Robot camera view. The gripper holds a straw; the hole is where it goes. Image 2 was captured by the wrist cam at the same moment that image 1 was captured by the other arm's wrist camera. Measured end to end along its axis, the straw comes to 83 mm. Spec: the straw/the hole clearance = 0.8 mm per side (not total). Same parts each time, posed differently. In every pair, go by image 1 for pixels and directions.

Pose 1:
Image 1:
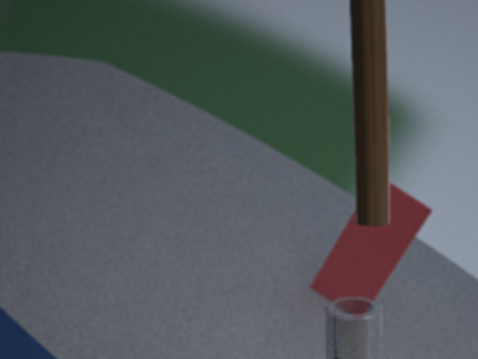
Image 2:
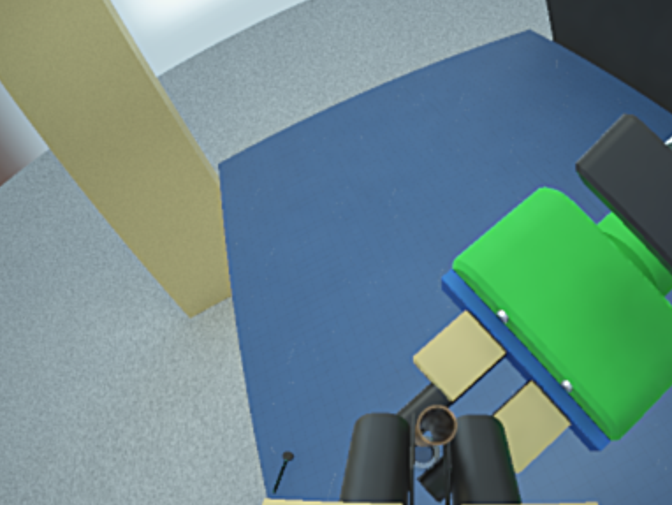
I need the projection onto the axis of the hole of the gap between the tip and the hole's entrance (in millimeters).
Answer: 17 mm

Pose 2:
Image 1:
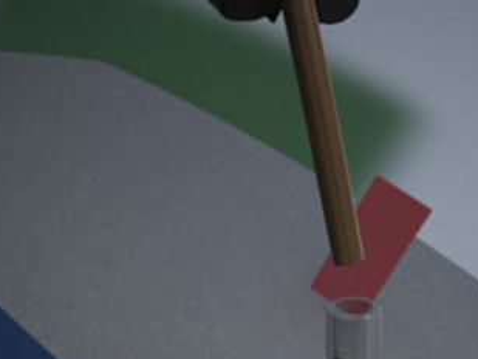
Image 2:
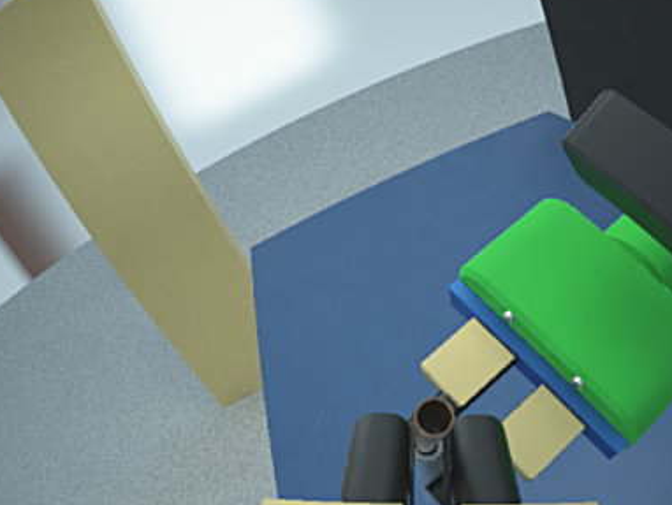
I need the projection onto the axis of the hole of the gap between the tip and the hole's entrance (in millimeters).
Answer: 9 mm

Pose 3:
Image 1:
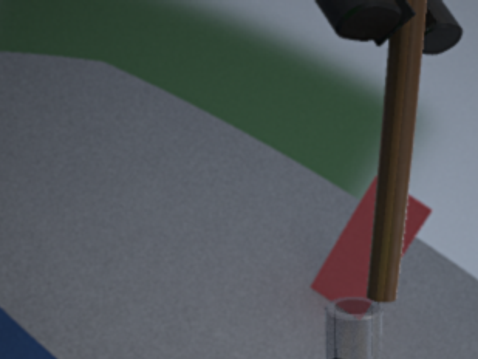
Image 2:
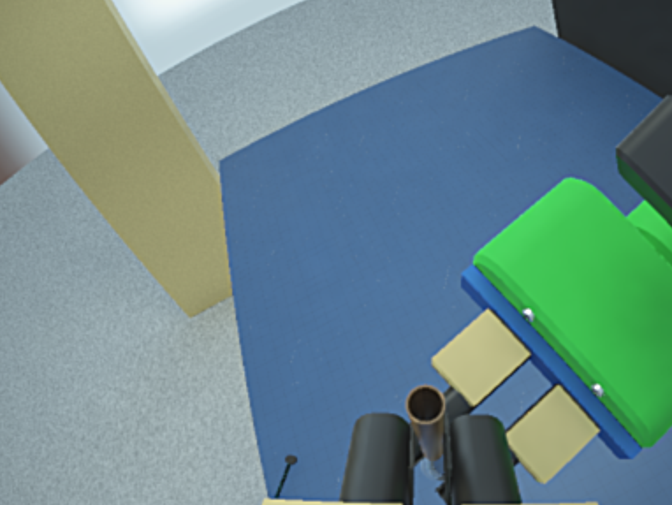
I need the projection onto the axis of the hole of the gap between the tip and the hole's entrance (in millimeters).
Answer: 2 mm
